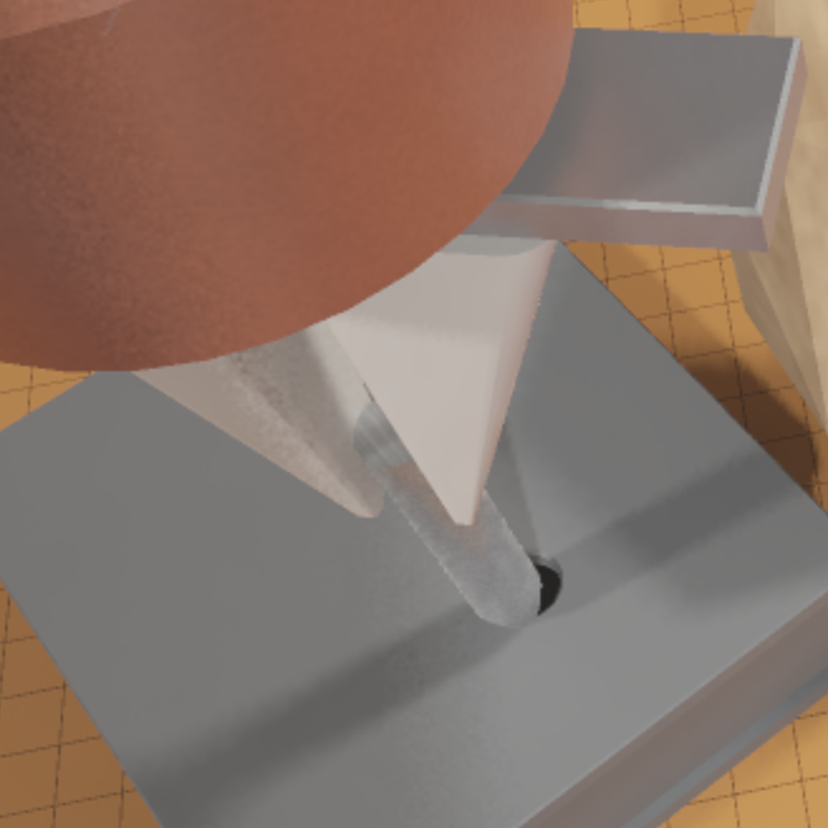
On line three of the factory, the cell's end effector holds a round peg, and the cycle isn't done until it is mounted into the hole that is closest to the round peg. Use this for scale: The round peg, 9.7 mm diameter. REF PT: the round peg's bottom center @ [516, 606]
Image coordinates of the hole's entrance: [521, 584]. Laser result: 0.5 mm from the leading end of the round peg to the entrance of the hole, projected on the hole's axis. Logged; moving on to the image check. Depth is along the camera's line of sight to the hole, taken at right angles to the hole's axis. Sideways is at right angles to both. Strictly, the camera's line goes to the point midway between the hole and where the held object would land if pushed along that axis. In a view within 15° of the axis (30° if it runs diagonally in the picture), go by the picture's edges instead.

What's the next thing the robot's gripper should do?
Tilt the round peg's top 4 deg right and 5 deg to the far side, pivoting on its bottom. Move the round peg 1.9 mm right and 3.2 mm to the far side. Then push it straight in.
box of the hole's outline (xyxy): [484, 552, 559, 618]
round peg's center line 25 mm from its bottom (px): [464, 530]
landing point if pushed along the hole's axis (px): [517, 608]
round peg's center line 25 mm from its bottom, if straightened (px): [470, 513]
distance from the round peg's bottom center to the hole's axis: 3.7 mm
